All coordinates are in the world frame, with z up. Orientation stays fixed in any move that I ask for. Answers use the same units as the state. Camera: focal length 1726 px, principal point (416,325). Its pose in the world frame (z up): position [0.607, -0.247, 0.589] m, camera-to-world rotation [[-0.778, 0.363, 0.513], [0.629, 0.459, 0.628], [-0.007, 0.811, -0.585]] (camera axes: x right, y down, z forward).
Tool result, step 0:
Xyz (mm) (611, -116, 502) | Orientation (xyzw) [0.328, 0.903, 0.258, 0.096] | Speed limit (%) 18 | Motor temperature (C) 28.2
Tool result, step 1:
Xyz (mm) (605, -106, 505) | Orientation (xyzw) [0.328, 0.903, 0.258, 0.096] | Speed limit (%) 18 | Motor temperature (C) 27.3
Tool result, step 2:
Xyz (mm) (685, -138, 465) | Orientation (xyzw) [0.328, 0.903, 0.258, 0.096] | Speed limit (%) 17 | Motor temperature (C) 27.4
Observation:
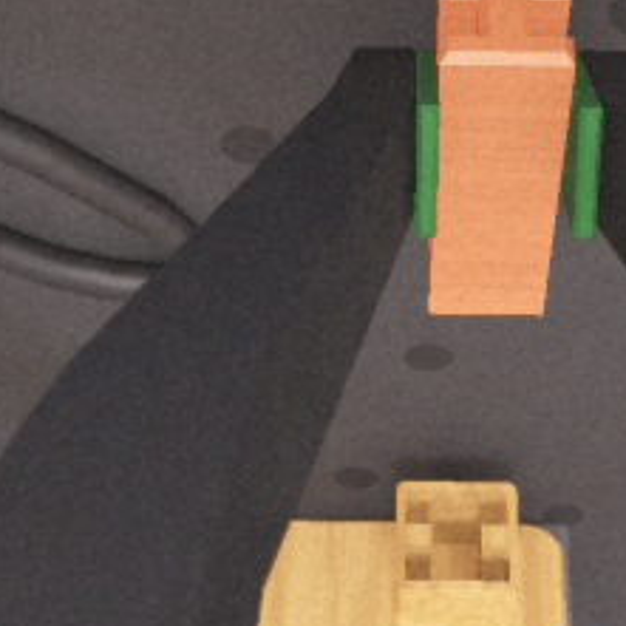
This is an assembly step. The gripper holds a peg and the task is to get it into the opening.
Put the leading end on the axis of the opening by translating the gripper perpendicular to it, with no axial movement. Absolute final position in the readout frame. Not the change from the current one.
(686, -139, 467)

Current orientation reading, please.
[0.328, 0.903, 0.258, 0.096]

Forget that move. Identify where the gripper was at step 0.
(611, -116, 502)
